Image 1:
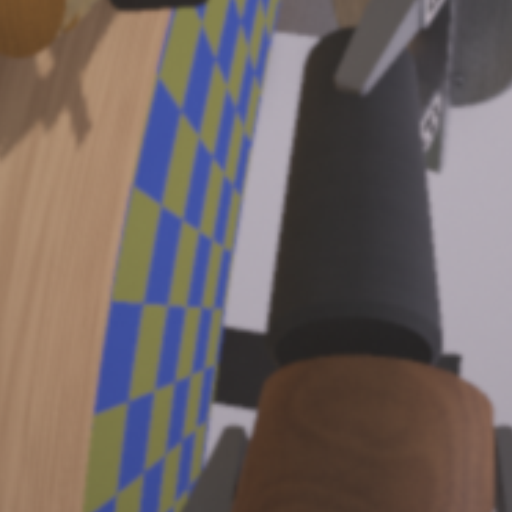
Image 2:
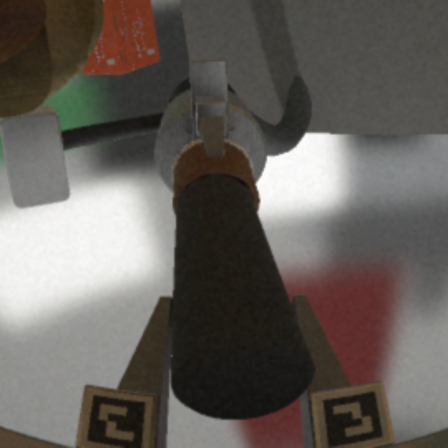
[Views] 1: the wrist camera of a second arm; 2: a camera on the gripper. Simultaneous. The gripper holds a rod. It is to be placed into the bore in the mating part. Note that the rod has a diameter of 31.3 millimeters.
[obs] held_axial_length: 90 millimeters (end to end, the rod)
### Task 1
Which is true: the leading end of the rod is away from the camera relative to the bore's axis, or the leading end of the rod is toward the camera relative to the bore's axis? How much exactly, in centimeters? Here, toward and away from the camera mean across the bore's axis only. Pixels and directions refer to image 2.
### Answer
0.5 cm toward
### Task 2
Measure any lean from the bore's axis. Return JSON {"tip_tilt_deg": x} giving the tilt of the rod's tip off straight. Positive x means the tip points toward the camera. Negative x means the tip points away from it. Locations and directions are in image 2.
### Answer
{"tip_tilt_deg": -7}
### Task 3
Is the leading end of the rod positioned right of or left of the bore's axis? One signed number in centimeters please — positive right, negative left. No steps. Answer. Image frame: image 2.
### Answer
-0.1
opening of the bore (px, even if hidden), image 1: (377, 411)
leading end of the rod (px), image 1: (353, 359)
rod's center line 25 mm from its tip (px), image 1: (355, 251)
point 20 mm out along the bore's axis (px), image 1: (389, 316)
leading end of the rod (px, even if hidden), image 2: (215, 208)
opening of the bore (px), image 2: (216, 205)
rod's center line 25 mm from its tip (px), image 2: (220, 240)
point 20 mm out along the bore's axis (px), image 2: (220, 233)
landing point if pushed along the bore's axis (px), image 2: (213, 195)
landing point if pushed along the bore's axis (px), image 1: (346, 404)
